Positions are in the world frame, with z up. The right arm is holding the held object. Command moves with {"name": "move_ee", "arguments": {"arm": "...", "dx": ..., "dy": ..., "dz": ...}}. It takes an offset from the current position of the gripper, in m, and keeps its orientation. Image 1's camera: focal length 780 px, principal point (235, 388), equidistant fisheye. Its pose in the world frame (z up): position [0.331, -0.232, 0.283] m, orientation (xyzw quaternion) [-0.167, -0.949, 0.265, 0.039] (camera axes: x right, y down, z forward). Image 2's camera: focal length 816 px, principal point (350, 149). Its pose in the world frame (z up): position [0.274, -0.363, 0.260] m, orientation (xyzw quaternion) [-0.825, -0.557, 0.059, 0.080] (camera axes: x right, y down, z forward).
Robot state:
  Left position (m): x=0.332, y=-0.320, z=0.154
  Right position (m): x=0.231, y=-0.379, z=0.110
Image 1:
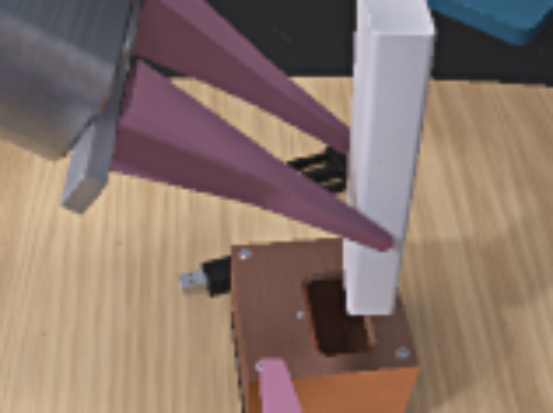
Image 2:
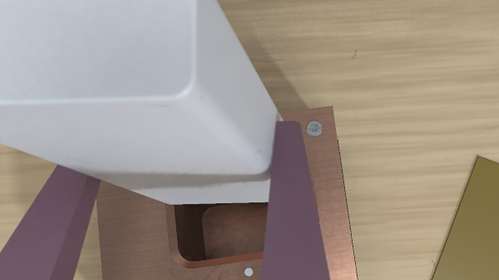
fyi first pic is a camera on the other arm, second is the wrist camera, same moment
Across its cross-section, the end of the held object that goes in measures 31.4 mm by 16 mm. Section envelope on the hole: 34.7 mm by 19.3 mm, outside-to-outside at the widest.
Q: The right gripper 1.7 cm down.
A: {"name": "move_ee", "arguments": {"arm": "right", "dx": 0.000, "dy": 0.000, "dz": -0.017}}
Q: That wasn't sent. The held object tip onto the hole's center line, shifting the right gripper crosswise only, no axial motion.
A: {"name": "move_ee", "arguments": {"arm": "right", "dx": 0.009, "dy": -0.002, "dz": 0.000}}
